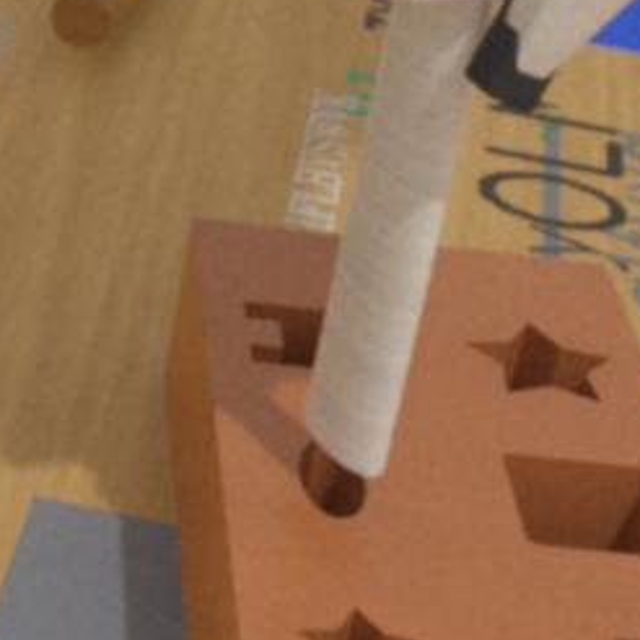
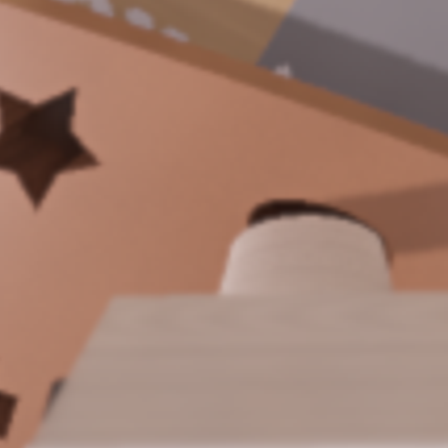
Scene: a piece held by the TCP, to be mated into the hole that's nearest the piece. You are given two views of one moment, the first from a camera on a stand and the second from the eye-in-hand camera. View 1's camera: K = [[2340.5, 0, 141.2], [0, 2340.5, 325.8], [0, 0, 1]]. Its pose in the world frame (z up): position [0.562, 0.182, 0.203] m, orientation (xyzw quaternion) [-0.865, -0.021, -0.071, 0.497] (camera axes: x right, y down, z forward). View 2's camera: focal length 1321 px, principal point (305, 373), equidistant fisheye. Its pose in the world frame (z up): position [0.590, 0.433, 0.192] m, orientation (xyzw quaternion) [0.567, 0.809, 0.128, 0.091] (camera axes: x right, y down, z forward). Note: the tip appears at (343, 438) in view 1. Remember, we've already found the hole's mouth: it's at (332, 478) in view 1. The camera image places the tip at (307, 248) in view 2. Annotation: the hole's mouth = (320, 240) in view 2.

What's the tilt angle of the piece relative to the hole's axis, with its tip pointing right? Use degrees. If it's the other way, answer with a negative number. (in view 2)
0

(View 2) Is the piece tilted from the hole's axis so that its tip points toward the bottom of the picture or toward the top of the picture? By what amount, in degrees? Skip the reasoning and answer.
0°

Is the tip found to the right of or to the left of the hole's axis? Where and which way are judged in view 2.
Left

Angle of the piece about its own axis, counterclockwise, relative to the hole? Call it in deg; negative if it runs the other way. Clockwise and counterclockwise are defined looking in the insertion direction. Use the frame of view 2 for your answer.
+21

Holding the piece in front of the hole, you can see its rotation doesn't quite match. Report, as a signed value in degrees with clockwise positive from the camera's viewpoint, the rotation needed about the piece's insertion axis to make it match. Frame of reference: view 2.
+21 degrees
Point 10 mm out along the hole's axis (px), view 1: (346, 416)
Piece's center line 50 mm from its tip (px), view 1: (419, 102)
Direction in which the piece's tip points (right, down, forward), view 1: [-0.14, 0.86, 0.50]
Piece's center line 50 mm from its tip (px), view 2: (305, 379)
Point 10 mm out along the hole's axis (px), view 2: (321, 258)
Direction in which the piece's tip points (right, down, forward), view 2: [0.00, -0.31, 0.95]
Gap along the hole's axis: 7.7 mm
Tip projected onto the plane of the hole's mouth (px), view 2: (307, 235)
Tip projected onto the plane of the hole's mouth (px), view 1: (333, 485)

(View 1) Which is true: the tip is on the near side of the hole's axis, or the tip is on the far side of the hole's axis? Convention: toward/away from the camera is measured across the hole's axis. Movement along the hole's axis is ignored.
Near side

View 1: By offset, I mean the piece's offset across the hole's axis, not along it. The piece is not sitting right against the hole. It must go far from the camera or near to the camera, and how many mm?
Far from the camera, by 1.8 mm.

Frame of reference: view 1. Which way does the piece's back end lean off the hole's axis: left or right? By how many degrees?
0°
